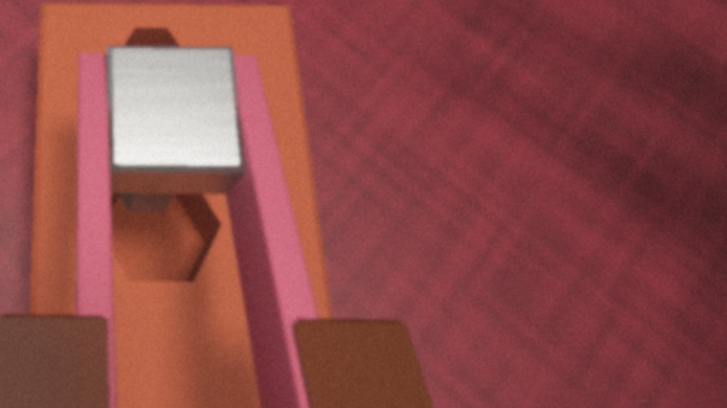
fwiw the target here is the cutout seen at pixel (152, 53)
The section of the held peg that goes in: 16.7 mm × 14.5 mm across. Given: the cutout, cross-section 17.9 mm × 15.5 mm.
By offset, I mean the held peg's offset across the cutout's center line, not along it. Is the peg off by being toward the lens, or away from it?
Toward the lens, 34.6 mm.

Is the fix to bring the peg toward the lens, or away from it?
Away from the lens, 34.6 mm.
